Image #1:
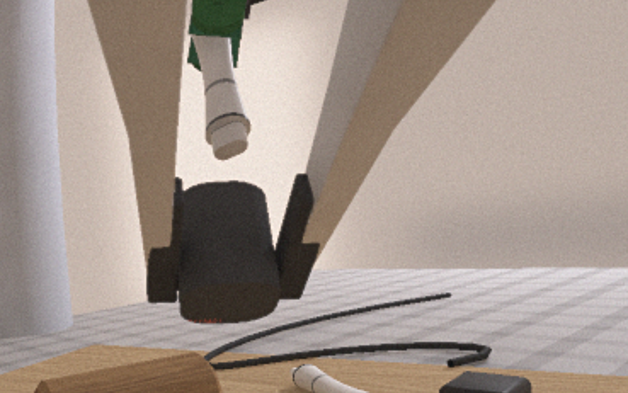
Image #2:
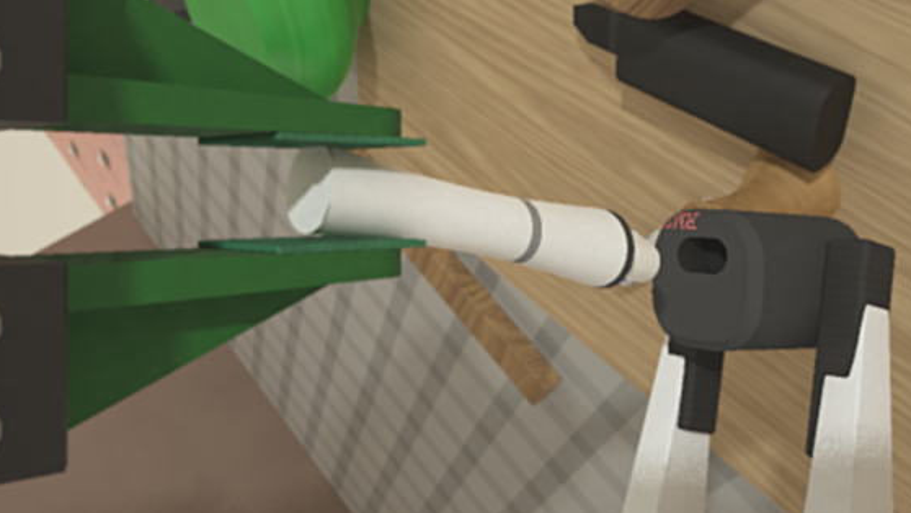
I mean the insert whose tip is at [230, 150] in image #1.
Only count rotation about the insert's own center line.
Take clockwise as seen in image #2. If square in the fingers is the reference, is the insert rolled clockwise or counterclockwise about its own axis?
clockwise
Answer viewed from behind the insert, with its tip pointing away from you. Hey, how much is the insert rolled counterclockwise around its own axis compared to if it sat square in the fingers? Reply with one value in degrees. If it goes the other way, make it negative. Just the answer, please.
-29
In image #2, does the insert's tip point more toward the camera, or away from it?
away
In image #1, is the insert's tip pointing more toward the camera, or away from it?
toward
